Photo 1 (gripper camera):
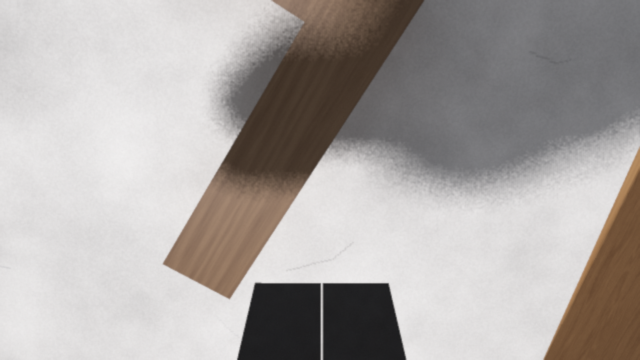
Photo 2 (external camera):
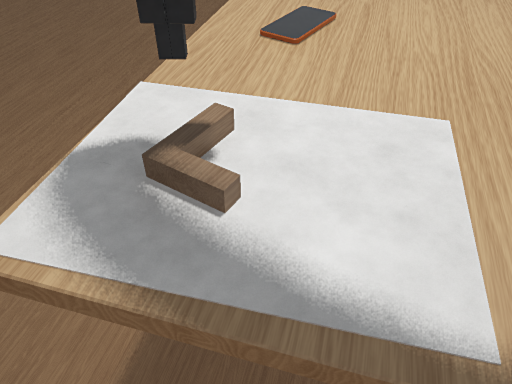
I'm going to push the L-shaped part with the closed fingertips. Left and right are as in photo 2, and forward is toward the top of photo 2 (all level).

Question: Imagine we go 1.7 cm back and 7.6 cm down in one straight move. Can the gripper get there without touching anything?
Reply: No
